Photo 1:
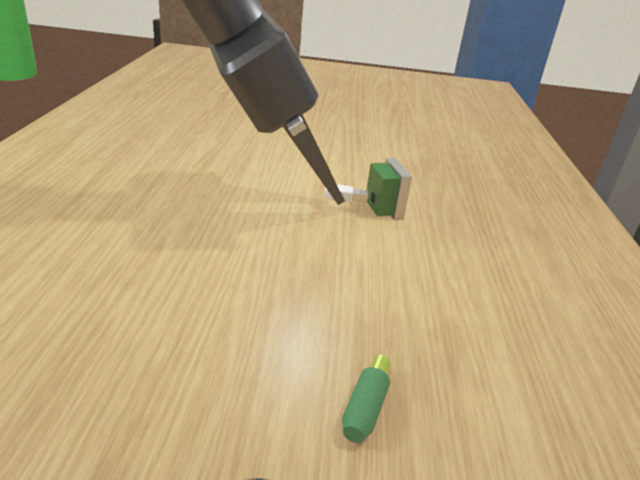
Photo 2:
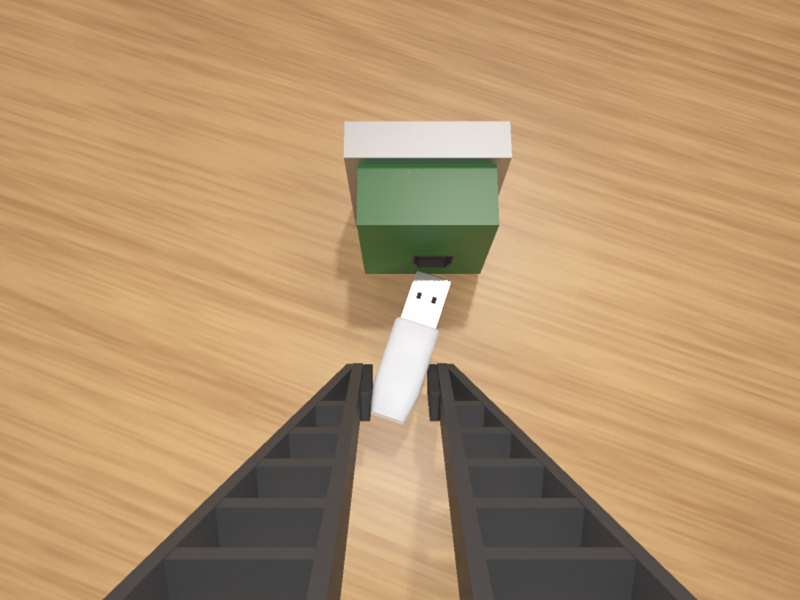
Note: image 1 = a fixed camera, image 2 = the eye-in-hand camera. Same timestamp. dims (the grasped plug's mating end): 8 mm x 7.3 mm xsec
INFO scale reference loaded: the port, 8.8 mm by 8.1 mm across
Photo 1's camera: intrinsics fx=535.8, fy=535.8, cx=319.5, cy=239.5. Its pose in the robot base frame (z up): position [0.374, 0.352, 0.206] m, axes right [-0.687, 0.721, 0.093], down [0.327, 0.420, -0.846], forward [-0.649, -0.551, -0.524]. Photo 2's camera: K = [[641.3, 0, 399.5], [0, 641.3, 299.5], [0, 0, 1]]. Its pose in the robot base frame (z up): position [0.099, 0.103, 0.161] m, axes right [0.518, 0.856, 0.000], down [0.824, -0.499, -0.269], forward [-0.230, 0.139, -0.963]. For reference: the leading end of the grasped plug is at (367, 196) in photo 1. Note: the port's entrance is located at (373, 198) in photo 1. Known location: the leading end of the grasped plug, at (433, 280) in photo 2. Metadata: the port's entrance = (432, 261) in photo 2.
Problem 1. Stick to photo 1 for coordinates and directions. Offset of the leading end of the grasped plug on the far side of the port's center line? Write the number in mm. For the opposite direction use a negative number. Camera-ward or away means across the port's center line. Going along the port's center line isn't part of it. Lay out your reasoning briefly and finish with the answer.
Photo 1: tip at (367, 196), port at (373, 198)
Photo 2: tip at (433, 280), port at (432, 261)
Let g be the gap along the axis, d the offset away from photo 1's camera, and s the offset downward in photo 1
s ≈ -1.3 mm
In photo 1 it looks 4.5 mm out along the axis: 0.93 g + 0.37 d = 4.5
In photo 2 it looks 0.1 mm across the axis (right is positive): -0.9 d + 0.43 s = 0.1
Solving: g = 5.1 mm, d = -0.7 mm
Answer: -0.7
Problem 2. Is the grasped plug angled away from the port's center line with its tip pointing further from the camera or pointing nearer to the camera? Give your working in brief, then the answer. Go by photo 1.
If it were straight, the grasped plug would be seen about 69° from end-on
It's seen about 85° from end-on
Its back end leans 85 - 69 = 16° further from the camera, so its tip points nearer to the camera
Answer: nearer
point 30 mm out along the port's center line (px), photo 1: (337, 199)
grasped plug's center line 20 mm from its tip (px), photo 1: (342, 193)
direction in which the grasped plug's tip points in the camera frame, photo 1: [0.99, 0.12, 0.01]
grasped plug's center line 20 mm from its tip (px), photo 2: (406, 360)
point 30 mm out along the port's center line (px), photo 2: (434, 388)
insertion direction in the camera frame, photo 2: [0.00, -0.96, 0.27]
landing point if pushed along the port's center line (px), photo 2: (433, 259)
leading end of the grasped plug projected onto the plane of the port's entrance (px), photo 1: (373, 196)
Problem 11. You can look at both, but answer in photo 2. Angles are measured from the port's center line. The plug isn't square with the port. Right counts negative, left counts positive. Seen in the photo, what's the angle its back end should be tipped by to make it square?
-18°
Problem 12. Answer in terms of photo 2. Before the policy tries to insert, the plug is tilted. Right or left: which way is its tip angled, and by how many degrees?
Right, 18 degrees
